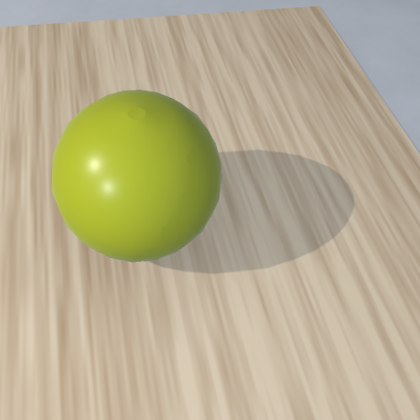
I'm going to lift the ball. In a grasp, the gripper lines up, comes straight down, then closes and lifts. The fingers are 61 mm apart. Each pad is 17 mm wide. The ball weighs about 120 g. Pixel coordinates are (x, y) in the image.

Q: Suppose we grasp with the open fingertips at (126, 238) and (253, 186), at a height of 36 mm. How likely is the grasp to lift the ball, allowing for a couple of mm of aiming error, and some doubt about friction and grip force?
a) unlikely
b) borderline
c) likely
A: a
